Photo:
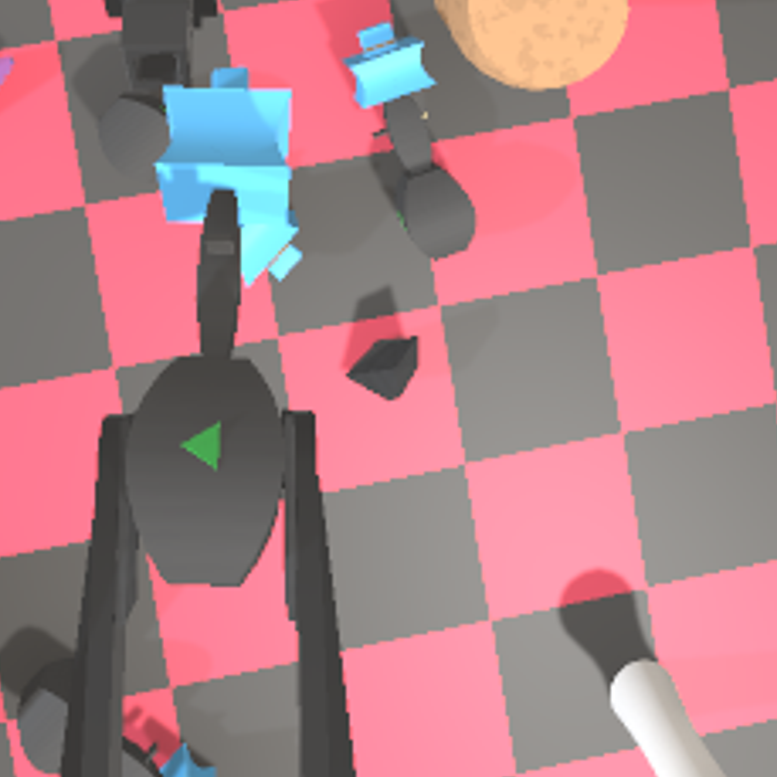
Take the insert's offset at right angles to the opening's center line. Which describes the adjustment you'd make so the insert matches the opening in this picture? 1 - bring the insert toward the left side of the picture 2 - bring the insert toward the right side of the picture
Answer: 1
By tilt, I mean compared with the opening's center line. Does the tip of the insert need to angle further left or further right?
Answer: Further left
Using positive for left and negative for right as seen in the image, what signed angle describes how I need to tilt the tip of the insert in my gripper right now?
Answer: 3°
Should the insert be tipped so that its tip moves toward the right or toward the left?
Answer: Its tip should move toward the left.
